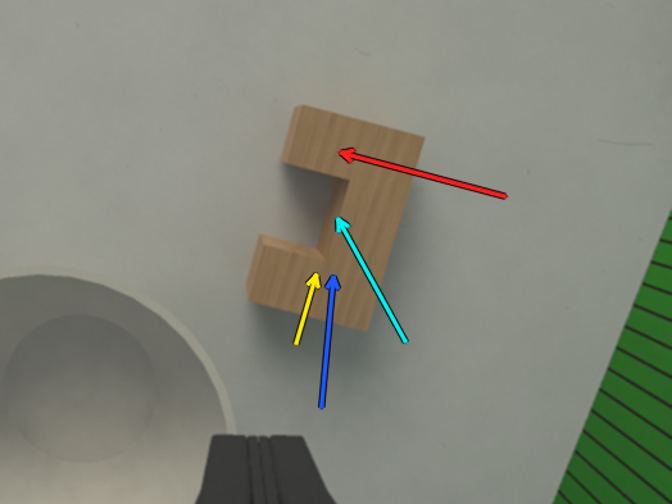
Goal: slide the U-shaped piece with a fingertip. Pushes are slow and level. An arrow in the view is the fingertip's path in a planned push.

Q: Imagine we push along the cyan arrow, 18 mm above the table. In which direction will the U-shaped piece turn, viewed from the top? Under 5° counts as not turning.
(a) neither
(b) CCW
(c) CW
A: c
